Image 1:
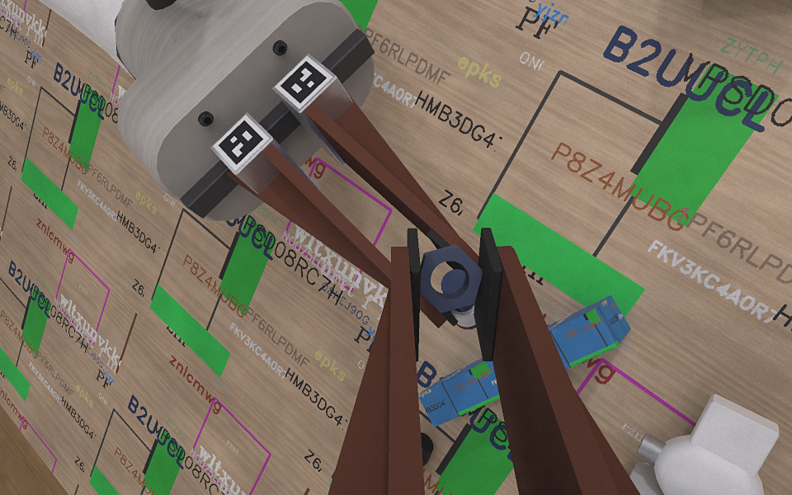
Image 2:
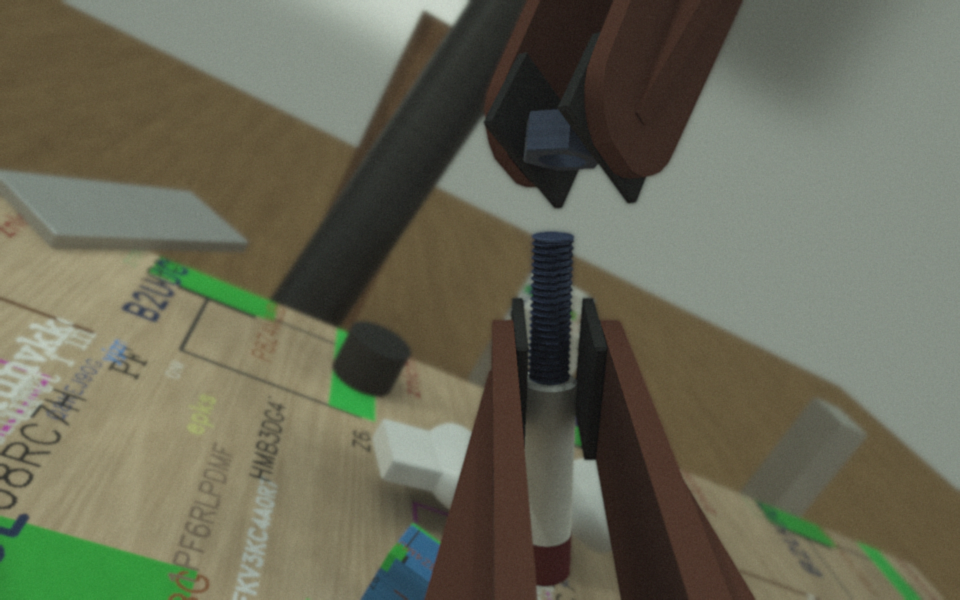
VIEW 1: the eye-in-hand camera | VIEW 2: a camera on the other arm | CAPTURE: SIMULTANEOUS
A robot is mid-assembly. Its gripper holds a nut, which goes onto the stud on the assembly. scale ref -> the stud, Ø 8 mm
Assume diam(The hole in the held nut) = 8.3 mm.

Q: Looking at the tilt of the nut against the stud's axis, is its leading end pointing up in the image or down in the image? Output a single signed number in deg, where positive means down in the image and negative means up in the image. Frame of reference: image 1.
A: -18

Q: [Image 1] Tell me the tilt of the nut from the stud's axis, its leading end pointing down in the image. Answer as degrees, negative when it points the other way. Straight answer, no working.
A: -18

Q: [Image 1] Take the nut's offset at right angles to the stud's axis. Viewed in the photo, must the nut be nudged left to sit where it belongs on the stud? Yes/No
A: No

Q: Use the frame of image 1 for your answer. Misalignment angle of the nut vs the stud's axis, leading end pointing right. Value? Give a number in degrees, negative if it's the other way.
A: -9

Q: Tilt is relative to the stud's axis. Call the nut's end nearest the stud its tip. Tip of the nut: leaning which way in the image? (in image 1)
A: Left
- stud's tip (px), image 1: (456, 284)
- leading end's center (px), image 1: (446, 275)
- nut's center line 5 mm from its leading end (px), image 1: (449, 278)
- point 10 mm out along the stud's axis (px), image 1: (454, 277)
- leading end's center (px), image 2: (562, 160)
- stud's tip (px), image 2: (553, 234)
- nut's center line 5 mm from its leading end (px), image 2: (564, 132)
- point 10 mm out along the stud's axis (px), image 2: (554, 178)
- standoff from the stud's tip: 13.0 mm
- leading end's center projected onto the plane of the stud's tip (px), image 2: (559, 235)
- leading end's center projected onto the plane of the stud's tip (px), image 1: (450, 284)

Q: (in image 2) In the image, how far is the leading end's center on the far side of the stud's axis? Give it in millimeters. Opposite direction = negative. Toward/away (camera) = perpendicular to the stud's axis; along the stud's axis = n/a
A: -0.9

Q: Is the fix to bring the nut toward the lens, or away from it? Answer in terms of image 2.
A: Away from the lens, 0.9 mm.
